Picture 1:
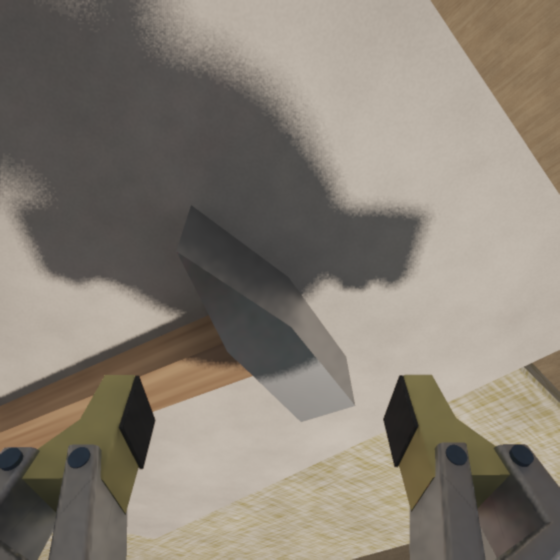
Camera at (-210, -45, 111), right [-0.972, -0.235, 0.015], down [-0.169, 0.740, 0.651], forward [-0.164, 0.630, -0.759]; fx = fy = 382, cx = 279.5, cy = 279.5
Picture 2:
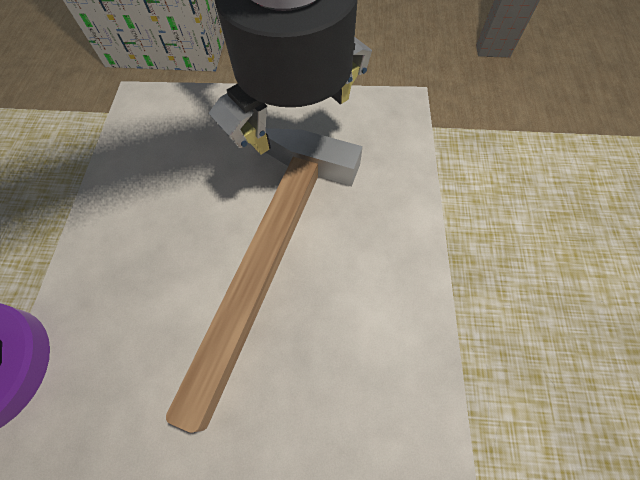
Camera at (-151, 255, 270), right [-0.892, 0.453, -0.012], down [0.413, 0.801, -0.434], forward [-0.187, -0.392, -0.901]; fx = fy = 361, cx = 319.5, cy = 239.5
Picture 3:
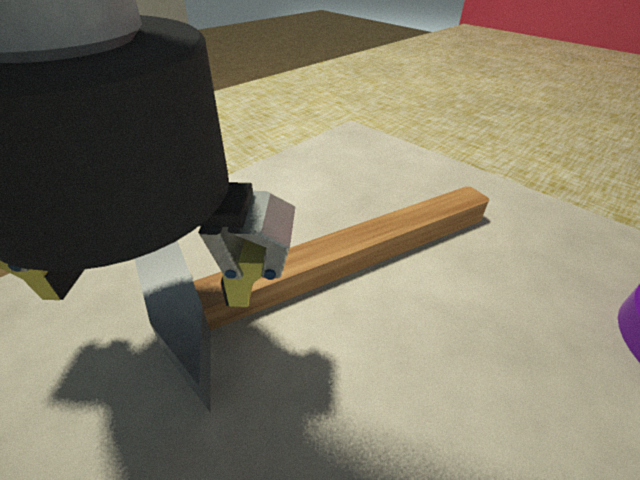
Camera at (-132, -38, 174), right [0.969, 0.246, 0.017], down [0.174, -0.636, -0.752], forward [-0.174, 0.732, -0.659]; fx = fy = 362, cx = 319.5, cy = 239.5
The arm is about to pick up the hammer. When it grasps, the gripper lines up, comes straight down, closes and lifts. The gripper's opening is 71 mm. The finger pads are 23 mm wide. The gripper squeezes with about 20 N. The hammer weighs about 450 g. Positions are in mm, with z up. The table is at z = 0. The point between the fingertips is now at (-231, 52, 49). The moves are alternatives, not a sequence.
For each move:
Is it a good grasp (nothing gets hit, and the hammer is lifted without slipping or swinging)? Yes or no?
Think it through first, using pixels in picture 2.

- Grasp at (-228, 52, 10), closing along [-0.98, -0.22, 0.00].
Open fingertips: (265, 170) and (327, 130)
Their height above the table: 10 mm
Way in: clear.
The fingers overlap it by 15 mm from their tips.
Width at the pads: 35 mm
Once gripped, the pads press on it about 10° from head-on.
Weight: about 450 g
Center of mass: (307, 168), 23 mm horizontally from the middle of where it's gripped
The pads can hold that.
Answer: Yes

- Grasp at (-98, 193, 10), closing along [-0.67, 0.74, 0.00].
Open fingertips: (170, 344) and (261, 382)
Their height above the table: 10 mm
Way in: clear.
The fingers overlap it by 9 mm from their tips.
Width at the pads: 22 mm
Once gripped, the pads press on it head-on.
Weight: about 450 g
Center of mass: (307, 168), 174 mm horizontally from the middle of where it's gripped
That's more twist than the pads can resist.
Answer: No

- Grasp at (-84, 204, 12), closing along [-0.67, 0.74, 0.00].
Open fingertips: (153, 369) and (248, 410)
Their height above the table: 12 mm
Way in: clear.
The fingers overlap it by 7 mm from their tips.
Width at the pads: 22 mm
Once gripped, the pads press on it head-on.
Weight: about 450 g
Center of mass: (307, 168), 192 mm horizontally from the middle of where it's gripped
That's more twist than the pads can resist.
Answer: No

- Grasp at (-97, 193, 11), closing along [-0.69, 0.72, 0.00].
Open fingertips: (167, 346) and (260, 382)
Their height above the table: 11 mm
Way in: clear.
The fingers overlap it by 8 mm from their tips.
Width at the pads: 22 mm
Once gripped, the pads press on it head-on.
Weight: about 450 g
Center of mass: (307, 168), 175 mm horizontally from the middle of where it's gripped
That's more twist than the pads can resist.
Answer: No

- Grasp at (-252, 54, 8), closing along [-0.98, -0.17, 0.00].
Open fingertips: (290, 163) and (352, 126)
Their height above the table: 8 mm
Way in: a finger hits the hammer at (288, 149).
Answer: No

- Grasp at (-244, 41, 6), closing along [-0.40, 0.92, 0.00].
Open fingertips: (280, 120) and (338, 157)
Their height above the table: 6 mm
Way in: a finger hits the hammer at (331, 152).
Answer: No

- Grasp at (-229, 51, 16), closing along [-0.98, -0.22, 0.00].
Open fingertips: (265, 165) and (327, 125)
Their height above the table: 16 mm
Way in: clear.
The fingers overlap it by 9 mm from their tips.
Width at the pads: 35 mm
Once gripped, the pads press on it about 10° from head-on.
Weight: about 450 g
Center of mass: (307, 168), 24 mm horizontally from the middle of where it's gripped
The pads can hold that.
Answer: Yes

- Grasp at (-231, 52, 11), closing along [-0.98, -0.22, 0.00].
Open fingertips: (269, 168) and (330, 129)
Their height above the table: 11 mm
Way in: clear.
The fingers overlap it by 15 mm from their tips.
Width at the pads: 35 mm
Once gripped, the pads press on it about 10° from head-on.
Weight: about 450 g
Center of mass: (307, 168), 22 mm horizontally from the middle of where it's gripped
The pads can hold that.
Answer: Yes
